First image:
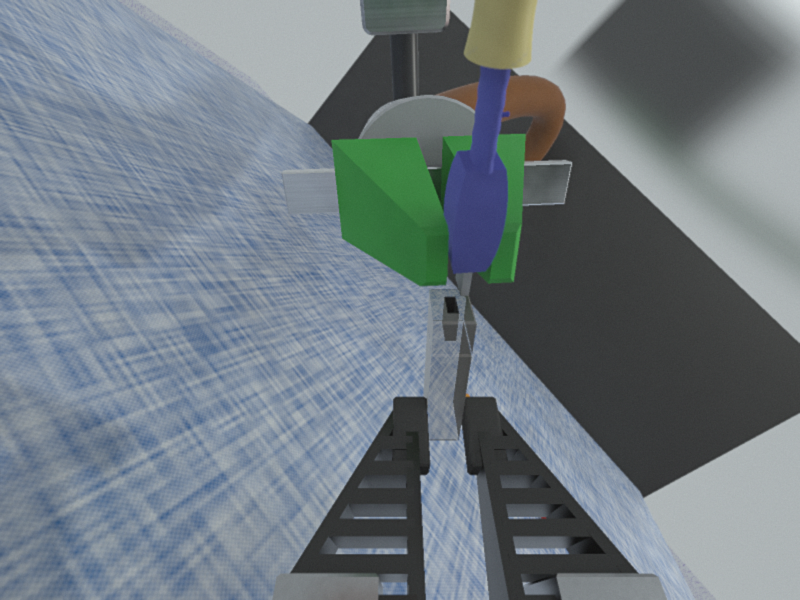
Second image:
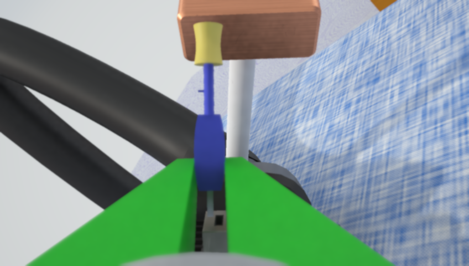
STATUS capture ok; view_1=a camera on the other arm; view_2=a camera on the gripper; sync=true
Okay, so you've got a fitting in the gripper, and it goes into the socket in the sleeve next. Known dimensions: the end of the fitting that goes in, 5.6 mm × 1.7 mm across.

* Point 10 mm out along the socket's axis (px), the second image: x=217, y=189
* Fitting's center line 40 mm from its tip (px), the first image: x=492, y=82
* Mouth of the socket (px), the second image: x=219, y=220
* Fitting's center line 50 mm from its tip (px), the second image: x=208, y=40
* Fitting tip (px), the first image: x=461, y=286
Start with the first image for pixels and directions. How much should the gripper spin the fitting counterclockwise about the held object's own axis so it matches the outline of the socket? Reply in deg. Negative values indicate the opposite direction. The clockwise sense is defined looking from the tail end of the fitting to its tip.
-4.7
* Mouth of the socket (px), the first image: x=451, y=304
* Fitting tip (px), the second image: x=210, y=214
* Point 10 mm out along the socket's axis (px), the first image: x=455, y=264
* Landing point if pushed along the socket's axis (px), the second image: x=211, y=224
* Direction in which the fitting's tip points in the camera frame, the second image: [0.01, 1.00, 0.07]
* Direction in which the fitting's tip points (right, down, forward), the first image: [0.02, 0.66, 0.75]
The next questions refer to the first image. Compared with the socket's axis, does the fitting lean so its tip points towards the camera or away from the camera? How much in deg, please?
Away, 13.6°
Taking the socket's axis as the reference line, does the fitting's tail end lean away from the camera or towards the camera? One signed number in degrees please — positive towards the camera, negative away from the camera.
13.6
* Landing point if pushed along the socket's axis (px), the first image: x=460, y=298
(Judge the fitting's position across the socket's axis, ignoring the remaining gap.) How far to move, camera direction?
3 mm toward the camera.
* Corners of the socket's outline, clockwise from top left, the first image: x=444, y=296, x=455, y=296, x=459, y=313, x=447, y=313
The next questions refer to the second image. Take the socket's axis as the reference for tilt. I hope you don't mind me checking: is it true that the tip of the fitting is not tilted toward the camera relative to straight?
No
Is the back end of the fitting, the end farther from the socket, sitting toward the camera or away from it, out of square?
Away from it
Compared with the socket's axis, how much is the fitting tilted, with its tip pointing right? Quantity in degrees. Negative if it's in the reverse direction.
-2.6
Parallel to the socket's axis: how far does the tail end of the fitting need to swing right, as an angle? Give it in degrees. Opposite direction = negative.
-2.6
